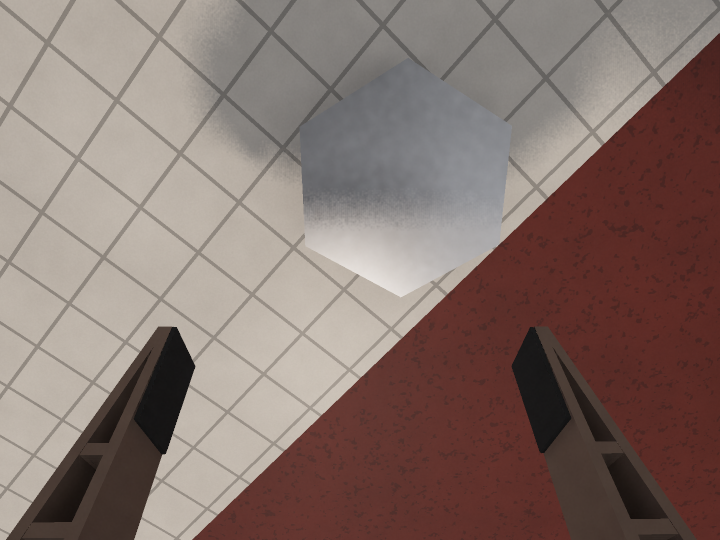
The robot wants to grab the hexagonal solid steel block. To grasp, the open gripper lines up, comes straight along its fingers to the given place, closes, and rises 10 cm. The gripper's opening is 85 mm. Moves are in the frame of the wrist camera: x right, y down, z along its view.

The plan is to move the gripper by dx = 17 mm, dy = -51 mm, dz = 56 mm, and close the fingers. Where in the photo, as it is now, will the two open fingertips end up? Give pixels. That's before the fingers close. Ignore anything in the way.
(292, 190) and (507, 191)

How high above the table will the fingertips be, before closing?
11 mm

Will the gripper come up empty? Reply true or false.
false

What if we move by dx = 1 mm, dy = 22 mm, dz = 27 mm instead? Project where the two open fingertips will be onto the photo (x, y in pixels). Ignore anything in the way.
(227, 399) and (489, 398)

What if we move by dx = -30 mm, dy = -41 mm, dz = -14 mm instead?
(22, 171) and (408, 173)
